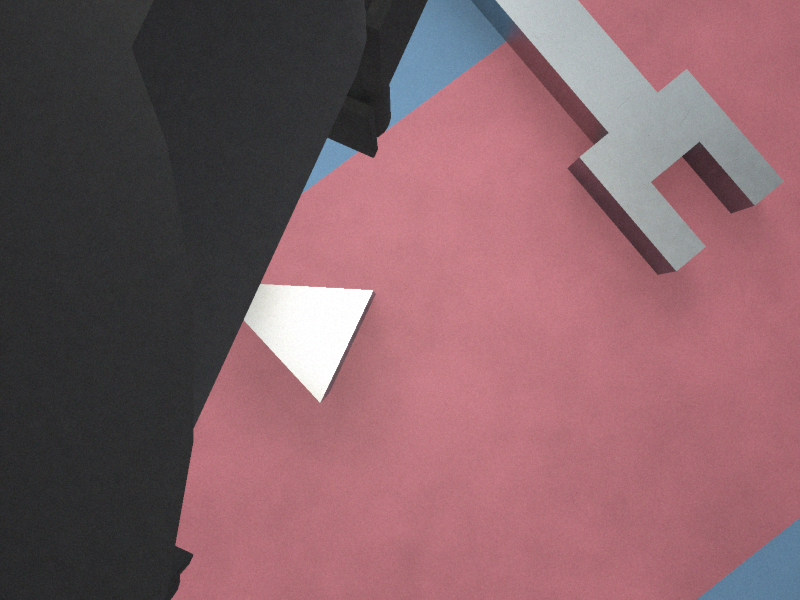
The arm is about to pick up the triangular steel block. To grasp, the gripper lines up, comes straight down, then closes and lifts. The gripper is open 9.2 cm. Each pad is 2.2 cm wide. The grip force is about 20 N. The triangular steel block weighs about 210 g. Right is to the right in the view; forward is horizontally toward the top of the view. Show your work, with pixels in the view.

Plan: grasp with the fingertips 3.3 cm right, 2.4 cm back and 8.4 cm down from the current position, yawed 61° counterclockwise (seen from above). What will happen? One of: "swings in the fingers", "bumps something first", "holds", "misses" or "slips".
Open fingertips: [322, 294] and [473, 493]
Their height above the table: 1.1 cm
Way in: a finger hits the triangular steel block at [257, 334].
Answer: bumps something first
